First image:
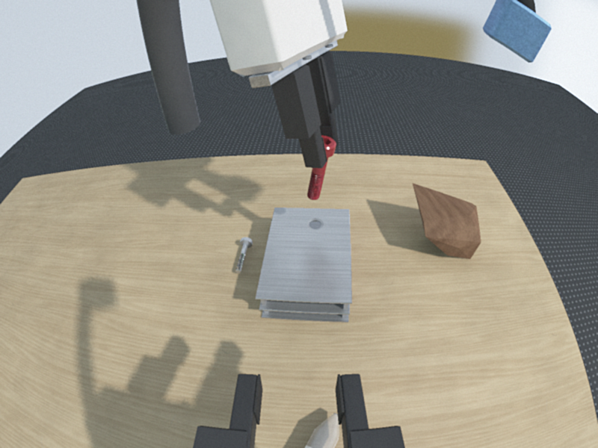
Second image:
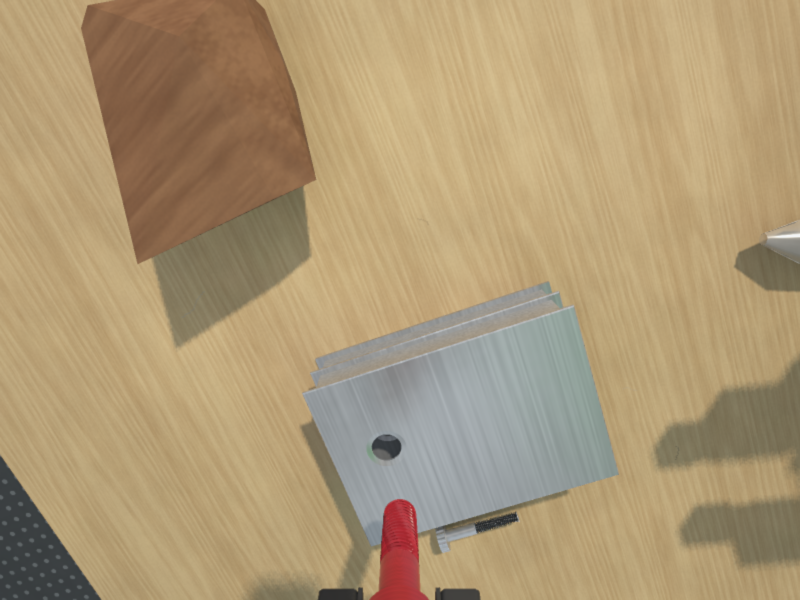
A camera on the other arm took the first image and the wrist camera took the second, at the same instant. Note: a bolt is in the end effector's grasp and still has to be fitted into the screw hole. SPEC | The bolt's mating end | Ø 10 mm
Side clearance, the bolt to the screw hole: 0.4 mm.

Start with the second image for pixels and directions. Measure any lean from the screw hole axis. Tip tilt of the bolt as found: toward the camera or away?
As found, the tip is tilted 11° away from the camera.
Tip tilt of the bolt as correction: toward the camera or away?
As correction, the tip should be tilted 11° toward the camera.
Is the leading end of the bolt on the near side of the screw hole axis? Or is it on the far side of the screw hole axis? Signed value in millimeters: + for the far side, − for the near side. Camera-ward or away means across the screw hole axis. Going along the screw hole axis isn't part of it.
-1
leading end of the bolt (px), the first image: [313, 196]
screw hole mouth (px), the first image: [315, 223]
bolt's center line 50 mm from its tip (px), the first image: [324, 142]
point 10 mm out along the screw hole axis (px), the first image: [315, 215]
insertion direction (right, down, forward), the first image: [0.05, 0.70, 0.71]
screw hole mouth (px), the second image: [386, 448]
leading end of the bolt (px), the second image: [399, 514]
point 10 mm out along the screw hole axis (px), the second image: [385, 465]
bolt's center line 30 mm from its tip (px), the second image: [399, 579]
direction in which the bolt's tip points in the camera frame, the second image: [0.00, -0.11, 0.99]
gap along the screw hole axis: 35 mm
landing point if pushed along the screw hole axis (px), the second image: [399, 446]
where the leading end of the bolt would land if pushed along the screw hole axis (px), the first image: [314, 227]
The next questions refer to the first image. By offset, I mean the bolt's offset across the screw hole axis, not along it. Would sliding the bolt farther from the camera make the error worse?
No
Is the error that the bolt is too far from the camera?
No
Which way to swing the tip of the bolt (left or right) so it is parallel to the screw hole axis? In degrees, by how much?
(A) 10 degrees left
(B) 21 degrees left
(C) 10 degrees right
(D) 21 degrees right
C
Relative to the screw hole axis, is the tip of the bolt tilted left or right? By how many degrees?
left, 10 degrees
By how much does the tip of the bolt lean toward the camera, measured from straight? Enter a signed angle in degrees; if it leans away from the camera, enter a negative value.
-4°
